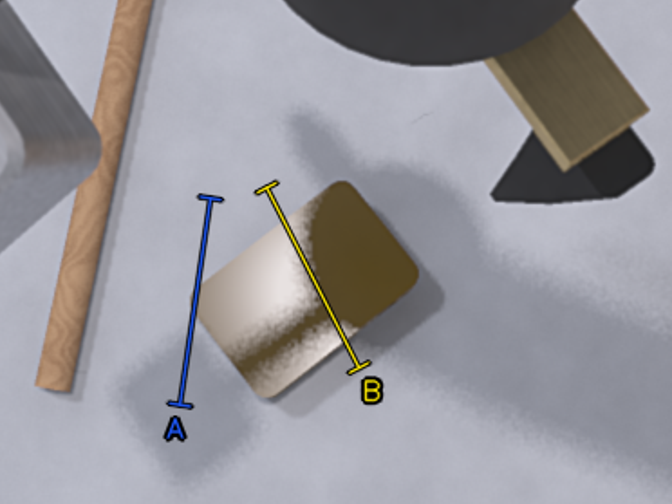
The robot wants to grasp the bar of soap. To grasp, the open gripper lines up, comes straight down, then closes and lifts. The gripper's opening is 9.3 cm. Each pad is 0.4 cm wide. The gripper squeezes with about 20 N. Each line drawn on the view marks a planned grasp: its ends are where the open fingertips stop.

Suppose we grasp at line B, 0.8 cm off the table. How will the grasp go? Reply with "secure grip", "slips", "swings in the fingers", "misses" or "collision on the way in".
secure grip
